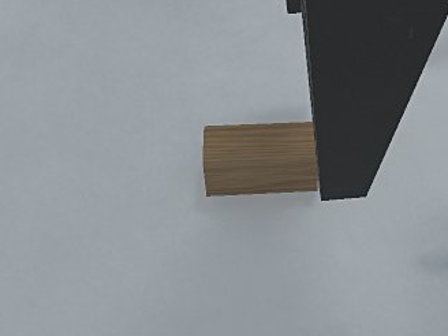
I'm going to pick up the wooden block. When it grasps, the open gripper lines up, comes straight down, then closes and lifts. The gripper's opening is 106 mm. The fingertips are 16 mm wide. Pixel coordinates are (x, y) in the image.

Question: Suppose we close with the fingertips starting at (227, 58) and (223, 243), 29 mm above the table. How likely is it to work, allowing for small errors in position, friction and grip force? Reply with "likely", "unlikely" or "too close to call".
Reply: unlikely
